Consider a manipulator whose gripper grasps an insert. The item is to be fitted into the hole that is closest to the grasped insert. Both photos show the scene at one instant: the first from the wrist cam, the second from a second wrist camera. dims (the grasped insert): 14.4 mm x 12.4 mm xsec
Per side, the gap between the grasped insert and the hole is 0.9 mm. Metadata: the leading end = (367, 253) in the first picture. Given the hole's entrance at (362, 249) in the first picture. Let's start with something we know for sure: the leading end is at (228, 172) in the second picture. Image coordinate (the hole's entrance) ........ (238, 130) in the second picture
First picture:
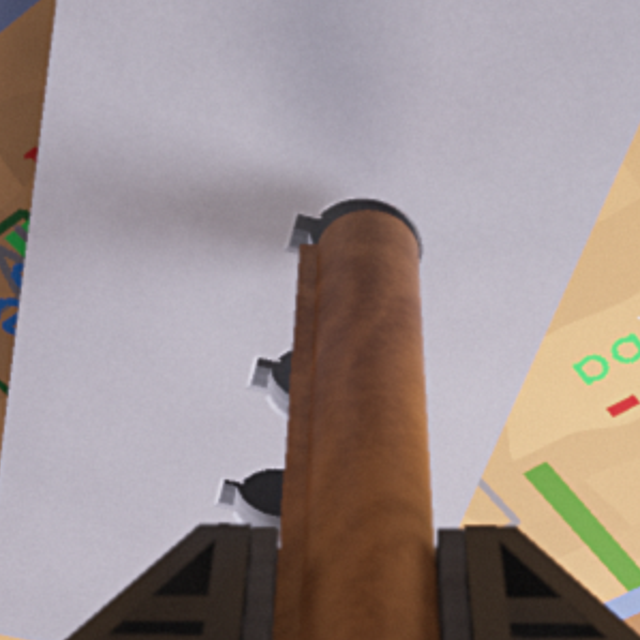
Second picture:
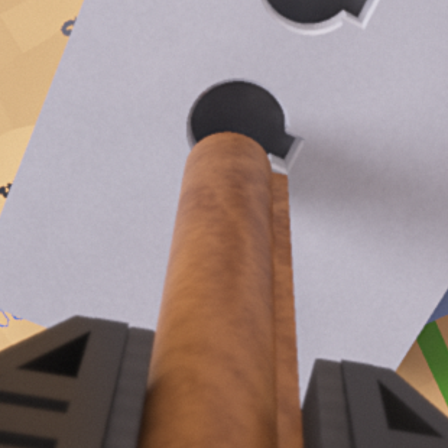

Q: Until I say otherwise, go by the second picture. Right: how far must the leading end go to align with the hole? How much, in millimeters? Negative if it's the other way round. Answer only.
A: 2
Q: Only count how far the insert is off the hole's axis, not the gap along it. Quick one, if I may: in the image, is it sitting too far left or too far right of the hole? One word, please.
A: left
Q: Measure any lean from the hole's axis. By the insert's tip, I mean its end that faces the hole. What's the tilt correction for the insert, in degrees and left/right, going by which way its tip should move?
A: 2° left
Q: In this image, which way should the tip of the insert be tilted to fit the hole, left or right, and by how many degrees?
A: Left, 2 degrees
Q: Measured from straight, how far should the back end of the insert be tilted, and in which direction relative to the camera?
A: 3°, toward the camera
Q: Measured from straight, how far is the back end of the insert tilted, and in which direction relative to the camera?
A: 3°, away from the camera
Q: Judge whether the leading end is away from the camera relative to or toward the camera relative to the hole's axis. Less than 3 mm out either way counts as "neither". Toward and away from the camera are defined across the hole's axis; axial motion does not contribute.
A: Away
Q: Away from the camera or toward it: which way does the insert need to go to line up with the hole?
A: toward
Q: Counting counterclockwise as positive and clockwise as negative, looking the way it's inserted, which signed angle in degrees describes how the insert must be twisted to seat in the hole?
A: -15°
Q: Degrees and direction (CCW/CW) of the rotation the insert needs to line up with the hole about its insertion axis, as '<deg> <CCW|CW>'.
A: 15 CW
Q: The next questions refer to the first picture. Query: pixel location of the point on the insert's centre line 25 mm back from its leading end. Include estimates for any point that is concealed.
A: (367, 371)
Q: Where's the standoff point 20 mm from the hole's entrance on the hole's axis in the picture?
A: (357, 345)
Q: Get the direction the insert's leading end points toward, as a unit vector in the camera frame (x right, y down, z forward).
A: [0.01, -0.65, 0.76]
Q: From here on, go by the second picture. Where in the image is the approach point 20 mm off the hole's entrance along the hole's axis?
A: (241, 177)
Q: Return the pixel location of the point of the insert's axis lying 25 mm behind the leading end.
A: (222, 254)
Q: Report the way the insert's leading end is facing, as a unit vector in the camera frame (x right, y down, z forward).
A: [0.00, -0.53, 0.85]
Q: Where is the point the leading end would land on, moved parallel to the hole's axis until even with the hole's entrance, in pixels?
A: (227, 156)
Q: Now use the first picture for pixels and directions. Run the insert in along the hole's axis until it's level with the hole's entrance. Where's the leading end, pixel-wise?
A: (369, 221)
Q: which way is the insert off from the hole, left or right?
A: right
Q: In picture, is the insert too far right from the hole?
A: Yes
